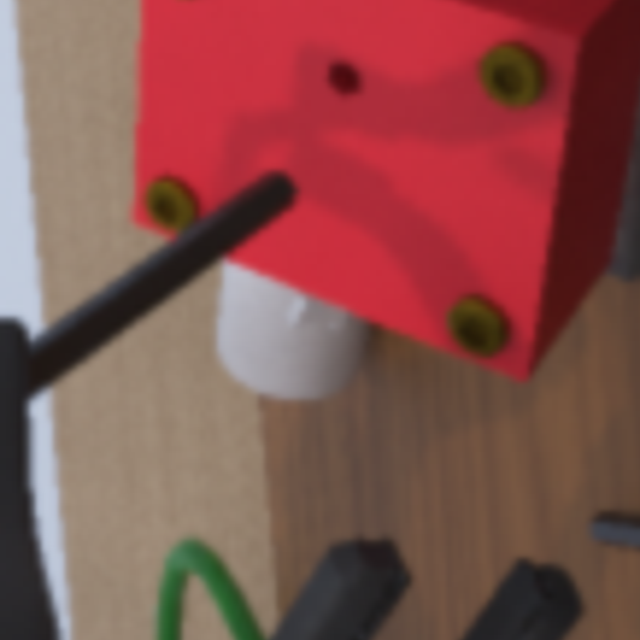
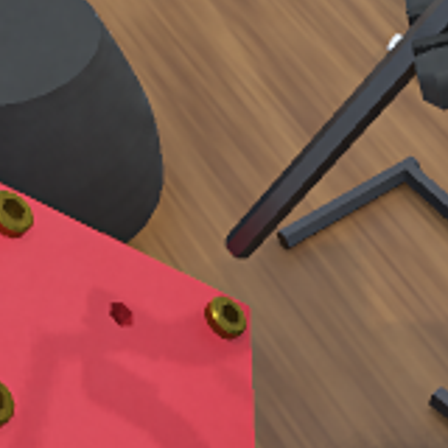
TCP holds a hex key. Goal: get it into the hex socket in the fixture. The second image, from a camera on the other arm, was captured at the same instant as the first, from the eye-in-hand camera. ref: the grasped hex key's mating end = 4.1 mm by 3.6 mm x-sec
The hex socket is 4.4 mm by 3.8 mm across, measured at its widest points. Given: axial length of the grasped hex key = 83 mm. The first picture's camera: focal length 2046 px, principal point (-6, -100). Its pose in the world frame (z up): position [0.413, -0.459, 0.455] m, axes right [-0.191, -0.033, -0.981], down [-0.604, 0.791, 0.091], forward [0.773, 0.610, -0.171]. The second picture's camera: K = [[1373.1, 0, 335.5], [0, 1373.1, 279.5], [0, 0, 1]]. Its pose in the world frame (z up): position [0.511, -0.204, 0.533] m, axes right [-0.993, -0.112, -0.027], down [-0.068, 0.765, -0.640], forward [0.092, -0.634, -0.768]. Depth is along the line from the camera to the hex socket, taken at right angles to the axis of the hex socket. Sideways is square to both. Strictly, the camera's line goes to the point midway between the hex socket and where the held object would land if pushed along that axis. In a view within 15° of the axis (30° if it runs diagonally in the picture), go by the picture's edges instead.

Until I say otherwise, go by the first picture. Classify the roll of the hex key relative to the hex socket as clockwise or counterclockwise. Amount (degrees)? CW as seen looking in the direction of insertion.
Can't tell exactly from this view: probably between 28.0° clockwise and 6.0° counterclockwise. A closer look or another angle would help.
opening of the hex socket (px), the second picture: (121, 314)
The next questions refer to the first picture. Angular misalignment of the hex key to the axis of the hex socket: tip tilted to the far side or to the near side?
near side
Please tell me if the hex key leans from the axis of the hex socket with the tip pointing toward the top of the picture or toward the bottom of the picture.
down
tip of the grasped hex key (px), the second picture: (236, 248)
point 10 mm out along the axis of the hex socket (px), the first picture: (298, 123)
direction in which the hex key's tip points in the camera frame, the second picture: [-0.56, 0.56, 0.61]
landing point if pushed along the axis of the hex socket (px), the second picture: (144, 324)
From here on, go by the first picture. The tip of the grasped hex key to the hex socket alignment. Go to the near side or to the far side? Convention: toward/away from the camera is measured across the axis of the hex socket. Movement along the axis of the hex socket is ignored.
far side
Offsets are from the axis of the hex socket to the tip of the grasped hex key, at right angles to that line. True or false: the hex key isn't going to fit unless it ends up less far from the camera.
False
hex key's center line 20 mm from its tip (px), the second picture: (320, 154)
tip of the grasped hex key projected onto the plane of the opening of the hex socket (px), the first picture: (378, 90)
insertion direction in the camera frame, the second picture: [-0.67, 0.51, 0.54]
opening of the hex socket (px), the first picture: (344, 78)
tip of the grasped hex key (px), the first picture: (283, 187)
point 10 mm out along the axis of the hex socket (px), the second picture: (165, 277)
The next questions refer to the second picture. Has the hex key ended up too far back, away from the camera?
Yes
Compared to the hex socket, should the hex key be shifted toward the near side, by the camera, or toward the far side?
Toward the near side, 2 mm.
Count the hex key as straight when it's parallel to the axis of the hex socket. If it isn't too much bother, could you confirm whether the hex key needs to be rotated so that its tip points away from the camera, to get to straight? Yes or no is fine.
No
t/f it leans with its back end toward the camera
true
